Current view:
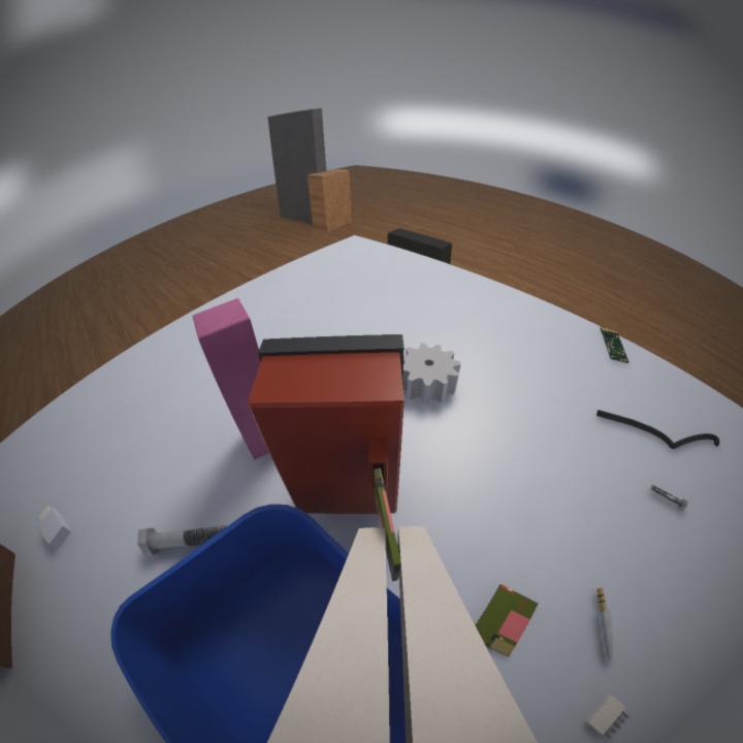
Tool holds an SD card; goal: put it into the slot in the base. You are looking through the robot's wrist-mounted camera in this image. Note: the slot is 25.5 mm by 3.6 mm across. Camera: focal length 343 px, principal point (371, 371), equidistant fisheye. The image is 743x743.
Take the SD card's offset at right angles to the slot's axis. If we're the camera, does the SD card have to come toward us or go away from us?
away from us
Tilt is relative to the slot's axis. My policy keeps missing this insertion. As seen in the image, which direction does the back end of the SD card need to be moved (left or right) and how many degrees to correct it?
Left, 10 degrees
